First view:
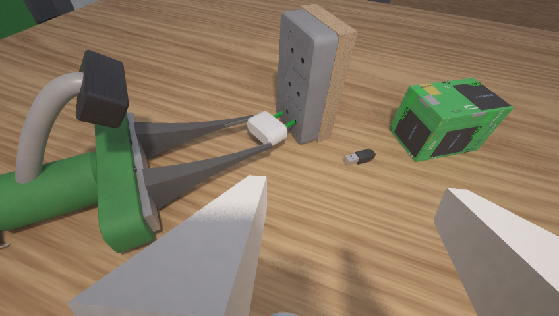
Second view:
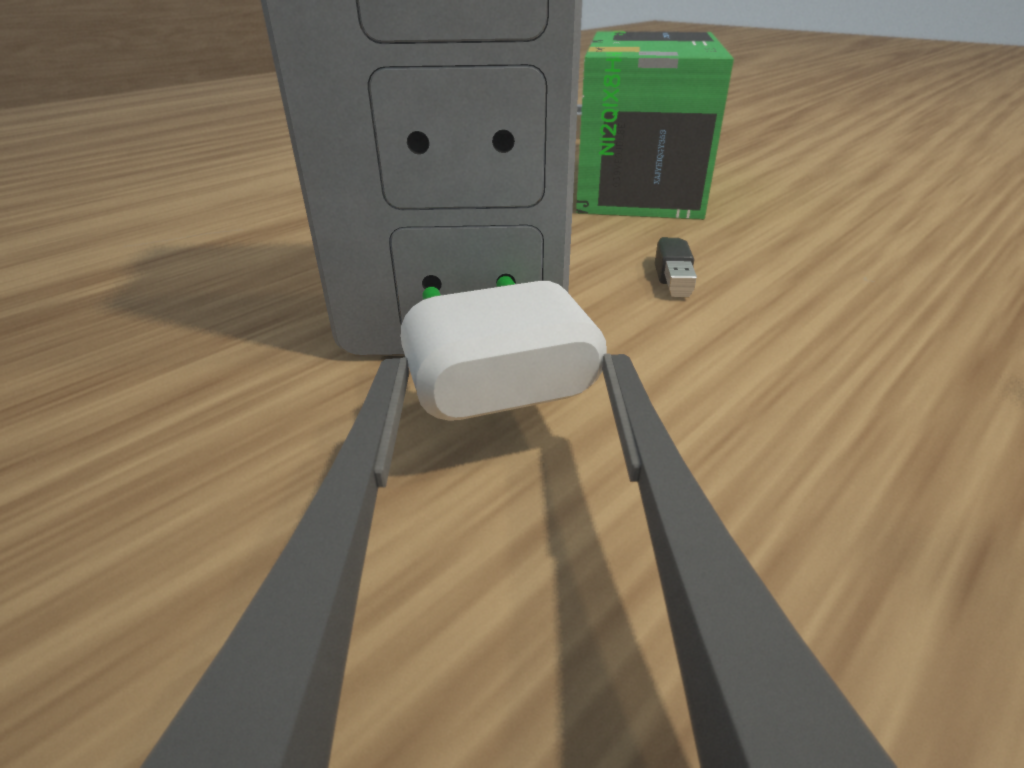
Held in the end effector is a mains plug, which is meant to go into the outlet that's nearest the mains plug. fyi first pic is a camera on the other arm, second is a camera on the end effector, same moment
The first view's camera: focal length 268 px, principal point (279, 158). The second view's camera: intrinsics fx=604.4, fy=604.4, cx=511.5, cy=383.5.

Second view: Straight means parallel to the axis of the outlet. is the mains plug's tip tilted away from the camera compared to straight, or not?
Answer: yes

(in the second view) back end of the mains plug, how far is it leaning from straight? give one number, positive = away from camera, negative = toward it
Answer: -3°

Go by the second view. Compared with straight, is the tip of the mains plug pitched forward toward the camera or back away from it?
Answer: The tip is pitched back away from the camera.

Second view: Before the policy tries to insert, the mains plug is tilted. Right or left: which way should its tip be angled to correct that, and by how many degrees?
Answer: Right, 16 degrees
